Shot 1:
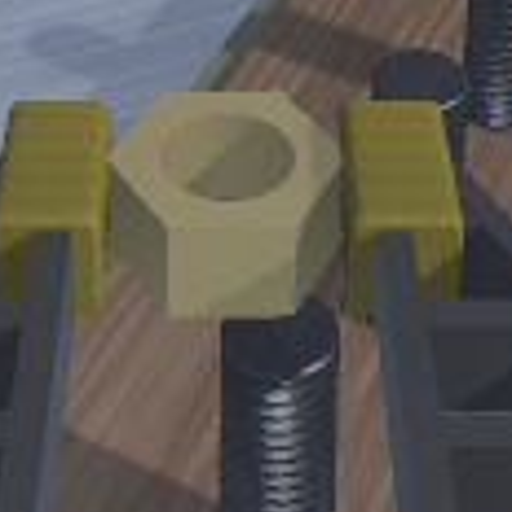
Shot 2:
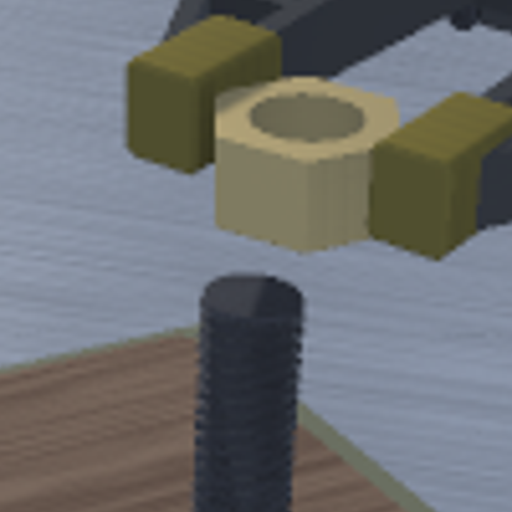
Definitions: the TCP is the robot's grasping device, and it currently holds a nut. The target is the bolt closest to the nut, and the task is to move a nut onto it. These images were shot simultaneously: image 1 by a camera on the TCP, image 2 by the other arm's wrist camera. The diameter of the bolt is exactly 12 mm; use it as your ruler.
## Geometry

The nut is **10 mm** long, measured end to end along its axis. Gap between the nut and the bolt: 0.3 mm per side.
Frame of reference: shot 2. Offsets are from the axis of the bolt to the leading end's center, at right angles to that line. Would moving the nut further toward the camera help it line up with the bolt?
No

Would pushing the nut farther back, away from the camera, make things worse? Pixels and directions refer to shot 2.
No

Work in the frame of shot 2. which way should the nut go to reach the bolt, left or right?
left

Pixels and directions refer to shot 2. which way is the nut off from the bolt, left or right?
right

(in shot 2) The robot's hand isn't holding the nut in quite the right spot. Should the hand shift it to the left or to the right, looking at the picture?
It should shift it to the left.
